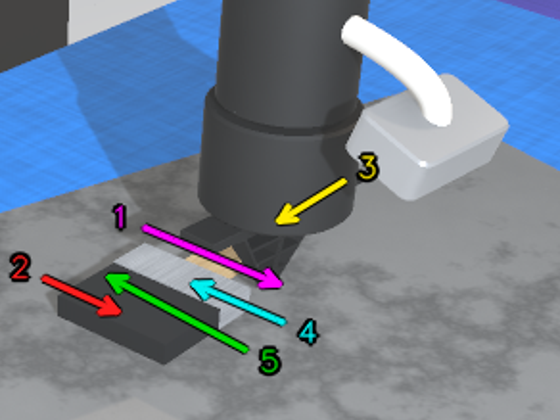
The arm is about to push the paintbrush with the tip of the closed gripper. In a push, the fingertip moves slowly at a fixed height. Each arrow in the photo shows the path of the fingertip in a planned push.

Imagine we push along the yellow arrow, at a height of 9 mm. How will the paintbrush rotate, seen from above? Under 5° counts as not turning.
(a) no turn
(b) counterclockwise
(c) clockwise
a
